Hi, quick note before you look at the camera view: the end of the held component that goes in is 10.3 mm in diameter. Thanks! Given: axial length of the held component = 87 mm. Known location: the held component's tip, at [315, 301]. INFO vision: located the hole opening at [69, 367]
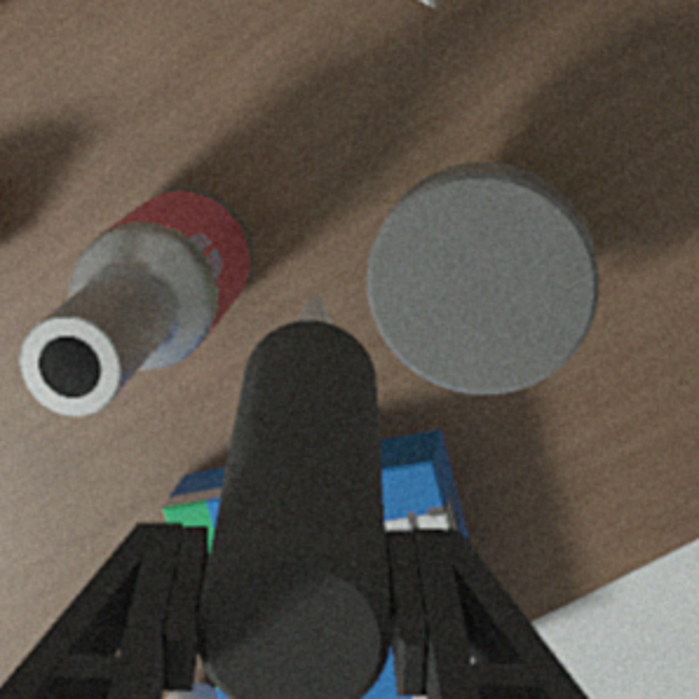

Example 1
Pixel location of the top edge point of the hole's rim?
[68, 335]

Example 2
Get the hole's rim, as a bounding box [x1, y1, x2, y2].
[37, 335, 101, 398]

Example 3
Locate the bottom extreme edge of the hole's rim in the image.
[70, 398]

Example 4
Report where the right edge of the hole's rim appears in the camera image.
[101, 369]

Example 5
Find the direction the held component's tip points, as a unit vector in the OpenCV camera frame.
[0.04, -0.26, 0.96]

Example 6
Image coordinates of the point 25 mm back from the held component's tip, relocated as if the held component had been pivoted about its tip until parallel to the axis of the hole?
[281, 358]

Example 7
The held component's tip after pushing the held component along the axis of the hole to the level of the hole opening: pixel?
[330, 275]

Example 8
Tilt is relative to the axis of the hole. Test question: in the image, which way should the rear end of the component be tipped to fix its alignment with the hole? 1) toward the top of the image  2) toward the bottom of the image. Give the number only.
1

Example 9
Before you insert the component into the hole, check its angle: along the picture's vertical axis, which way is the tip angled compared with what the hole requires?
Up

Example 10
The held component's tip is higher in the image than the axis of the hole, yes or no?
yes

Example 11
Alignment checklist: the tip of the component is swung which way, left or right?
left

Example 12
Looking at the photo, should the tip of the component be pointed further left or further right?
It should be pointed further right.

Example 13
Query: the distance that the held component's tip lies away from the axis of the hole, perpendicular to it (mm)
46
